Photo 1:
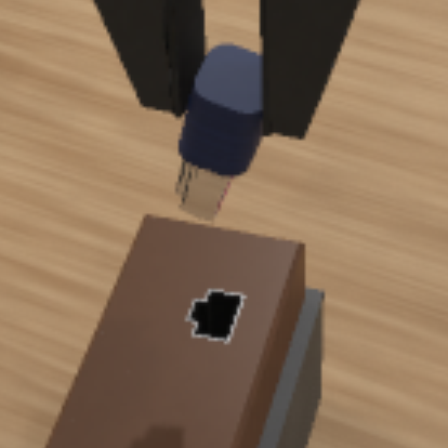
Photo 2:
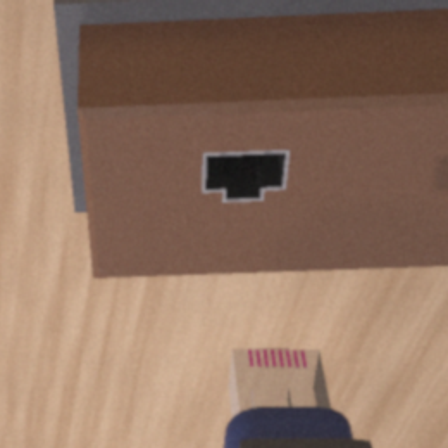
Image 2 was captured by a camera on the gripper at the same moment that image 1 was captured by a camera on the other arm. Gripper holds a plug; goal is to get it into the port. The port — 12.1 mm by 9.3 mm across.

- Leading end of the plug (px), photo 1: [206, 196]
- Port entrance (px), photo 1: [218, 315]
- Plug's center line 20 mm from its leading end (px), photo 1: [224, 125]
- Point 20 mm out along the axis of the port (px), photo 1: [214, 252]
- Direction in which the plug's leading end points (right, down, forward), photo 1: [-0.16, 0.60, 0.78]
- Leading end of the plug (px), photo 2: [273, 366]
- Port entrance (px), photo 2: [244, 171]
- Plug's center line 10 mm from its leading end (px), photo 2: [280, 416]
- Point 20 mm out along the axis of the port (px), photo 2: [255, 268]
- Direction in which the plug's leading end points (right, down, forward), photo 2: [0.01, -0.67, 0.74]
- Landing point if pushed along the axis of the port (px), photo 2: [252, 174]
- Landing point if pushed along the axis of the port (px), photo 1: [214, 318]
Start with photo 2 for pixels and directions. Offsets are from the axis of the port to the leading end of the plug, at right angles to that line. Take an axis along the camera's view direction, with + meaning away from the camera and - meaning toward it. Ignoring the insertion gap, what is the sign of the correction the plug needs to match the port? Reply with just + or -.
-
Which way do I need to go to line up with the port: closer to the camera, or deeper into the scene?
Closer to the camera.
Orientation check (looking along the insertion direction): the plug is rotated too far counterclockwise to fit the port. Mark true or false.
False
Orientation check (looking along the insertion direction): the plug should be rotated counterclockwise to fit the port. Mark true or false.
True
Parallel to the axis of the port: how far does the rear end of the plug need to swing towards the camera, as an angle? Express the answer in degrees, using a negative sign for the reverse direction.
-13
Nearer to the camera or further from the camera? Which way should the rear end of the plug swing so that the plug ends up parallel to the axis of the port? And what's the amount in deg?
Further, 13°
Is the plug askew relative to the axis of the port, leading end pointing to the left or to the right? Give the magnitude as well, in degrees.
Left, 2°
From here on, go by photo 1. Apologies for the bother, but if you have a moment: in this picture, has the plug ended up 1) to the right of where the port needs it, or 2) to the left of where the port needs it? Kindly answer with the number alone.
2
